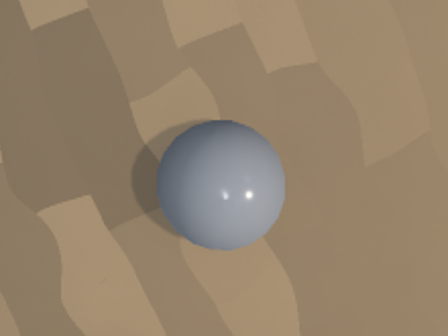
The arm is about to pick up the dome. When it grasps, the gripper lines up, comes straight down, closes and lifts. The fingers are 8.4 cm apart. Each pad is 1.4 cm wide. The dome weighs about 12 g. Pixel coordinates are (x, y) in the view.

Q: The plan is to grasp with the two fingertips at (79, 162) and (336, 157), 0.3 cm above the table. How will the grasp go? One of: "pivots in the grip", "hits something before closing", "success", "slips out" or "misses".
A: success
